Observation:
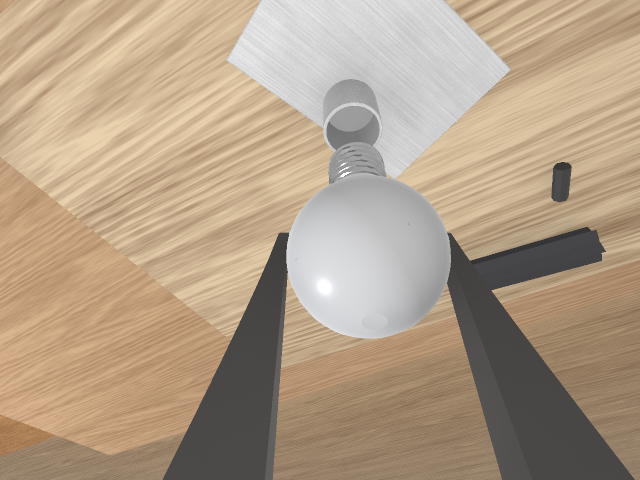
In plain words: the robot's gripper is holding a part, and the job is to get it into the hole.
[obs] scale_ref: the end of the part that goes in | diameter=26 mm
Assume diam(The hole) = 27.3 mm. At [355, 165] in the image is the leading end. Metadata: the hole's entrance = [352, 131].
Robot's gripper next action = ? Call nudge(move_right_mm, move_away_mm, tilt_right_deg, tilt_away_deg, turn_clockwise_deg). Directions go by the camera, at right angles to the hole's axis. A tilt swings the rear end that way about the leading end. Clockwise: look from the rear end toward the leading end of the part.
nudge(0.7, -2.4, 0, 0, 0)
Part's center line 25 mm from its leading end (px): [359, 197]
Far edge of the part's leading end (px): [358, 186]
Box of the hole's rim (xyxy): [326, 105, 379, 154]
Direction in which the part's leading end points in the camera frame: [0.00, -0.68, 0.73]
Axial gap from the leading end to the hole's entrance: 28 mm
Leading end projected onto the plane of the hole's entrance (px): [352, 135]
